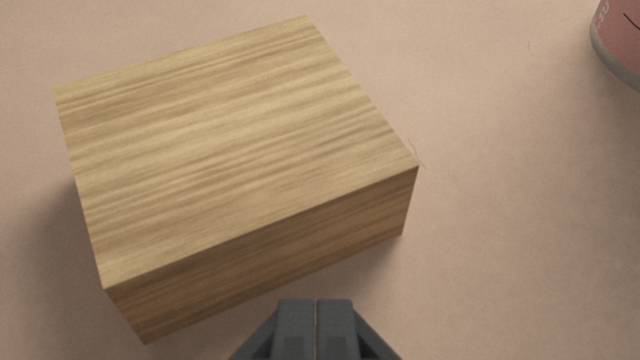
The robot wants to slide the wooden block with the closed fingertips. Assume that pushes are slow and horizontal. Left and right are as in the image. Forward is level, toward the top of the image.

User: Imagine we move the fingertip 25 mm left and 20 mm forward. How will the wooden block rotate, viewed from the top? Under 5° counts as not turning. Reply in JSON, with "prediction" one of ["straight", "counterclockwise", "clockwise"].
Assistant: {"prediction": "clockwise"}

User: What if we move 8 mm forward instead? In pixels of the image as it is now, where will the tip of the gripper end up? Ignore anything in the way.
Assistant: (315, 291)

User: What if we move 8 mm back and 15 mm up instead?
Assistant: (315, 335)

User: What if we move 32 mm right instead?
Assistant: (472, 326)
